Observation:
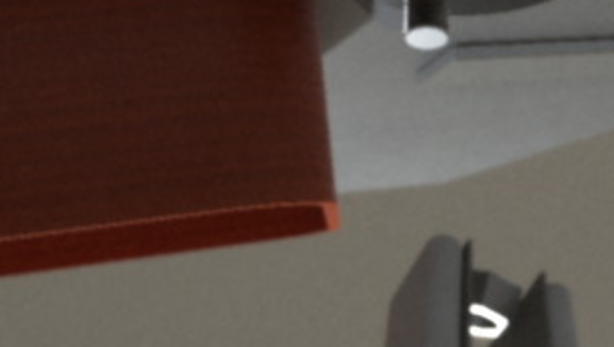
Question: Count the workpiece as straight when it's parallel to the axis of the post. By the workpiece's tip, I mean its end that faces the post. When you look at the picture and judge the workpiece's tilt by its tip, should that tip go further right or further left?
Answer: The tip should go further left.
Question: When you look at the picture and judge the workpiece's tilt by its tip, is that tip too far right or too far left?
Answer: The tip is too far right.
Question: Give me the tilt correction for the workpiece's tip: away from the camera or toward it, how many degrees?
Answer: Toward the camera, 6°
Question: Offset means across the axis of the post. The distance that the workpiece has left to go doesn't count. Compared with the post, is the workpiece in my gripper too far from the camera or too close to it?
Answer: It's too far from the camera.
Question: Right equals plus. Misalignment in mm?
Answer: 7.6 mm
